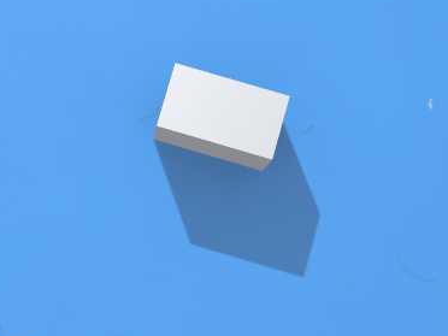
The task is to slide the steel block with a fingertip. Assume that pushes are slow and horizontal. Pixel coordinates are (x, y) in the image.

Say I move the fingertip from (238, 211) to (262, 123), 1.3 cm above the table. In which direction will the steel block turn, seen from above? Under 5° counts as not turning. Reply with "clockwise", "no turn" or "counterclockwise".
counterclockwise
